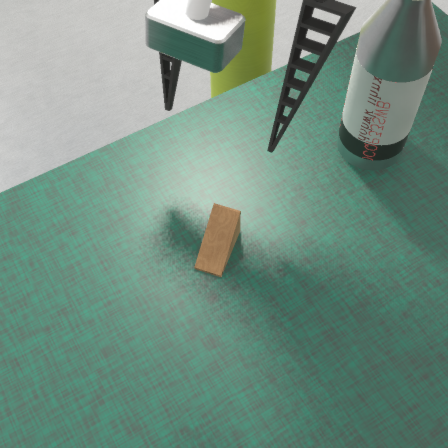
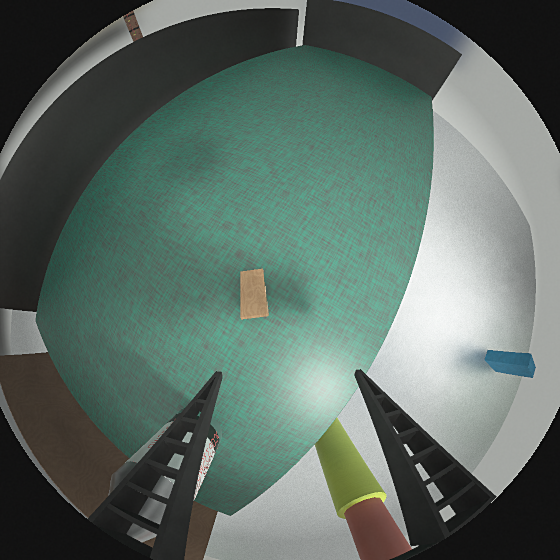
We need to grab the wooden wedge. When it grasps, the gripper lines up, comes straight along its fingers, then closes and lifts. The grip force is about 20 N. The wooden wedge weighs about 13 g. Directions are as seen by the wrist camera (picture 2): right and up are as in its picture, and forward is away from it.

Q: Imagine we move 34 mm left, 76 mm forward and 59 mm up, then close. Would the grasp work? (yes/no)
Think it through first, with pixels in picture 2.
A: Open fingertips: (210, 285) and (299, 286)
Their height above the table: 10 mm
Way in: clear.
The fingers overlap it by 12 mm from their tips.
Width at the pads: 25 mm
Once gripped, the pads press on it about 10° from head-on.
Weight: about 13 g
Center of mass: (254, 299)
The pads can hold that.
Answer: yes

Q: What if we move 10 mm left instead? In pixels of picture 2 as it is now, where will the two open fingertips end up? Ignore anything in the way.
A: (209, 372) and (342, 373)

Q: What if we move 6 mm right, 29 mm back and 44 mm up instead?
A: (211, 323) and (390, 321)
